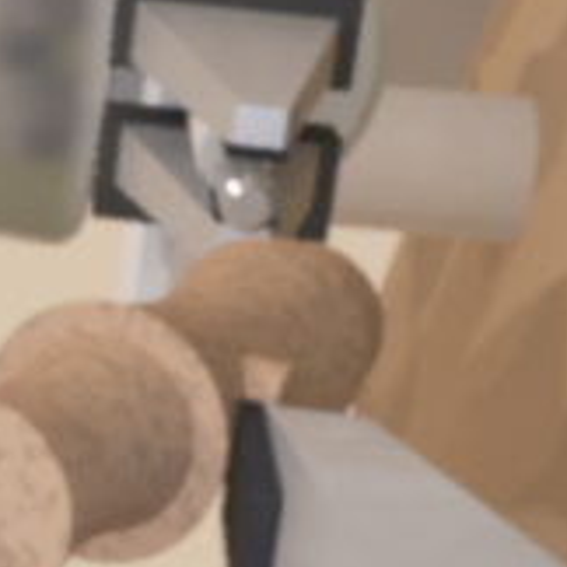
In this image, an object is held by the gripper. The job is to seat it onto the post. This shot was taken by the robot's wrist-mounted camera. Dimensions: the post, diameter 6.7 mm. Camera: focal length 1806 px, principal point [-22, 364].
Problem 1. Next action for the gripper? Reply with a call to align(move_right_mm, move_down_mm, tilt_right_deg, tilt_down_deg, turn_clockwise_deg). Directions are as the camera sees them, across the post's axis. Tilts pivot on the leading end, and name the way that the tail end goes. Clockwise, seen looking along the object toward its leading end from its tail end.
align(-0.4, 3.8, 22, 4, 0)
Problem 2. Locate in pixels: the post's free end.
[249, 207]
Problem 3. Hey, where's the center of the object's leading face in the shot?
[303, 322]
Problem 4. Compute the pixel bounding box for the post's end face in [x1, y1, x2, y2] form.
[230, 188, 269, 226]
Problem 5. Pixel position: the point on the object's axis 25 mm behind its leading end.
[195, 380]
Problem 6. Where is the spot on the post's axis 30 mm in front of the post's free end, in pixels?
[267, 267]
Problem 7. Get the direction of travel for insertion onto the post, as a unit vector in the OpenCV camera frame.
[0.09, -0.28, 0.96]
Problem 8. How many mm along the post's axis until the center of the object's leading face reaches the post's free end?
Can't tell exactly when looking along the axis: roughly 49 to 71 mm. A look from the side would settle it.
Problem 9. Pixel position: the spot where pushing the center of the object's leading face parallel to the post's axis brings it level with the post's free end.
[254, 174]
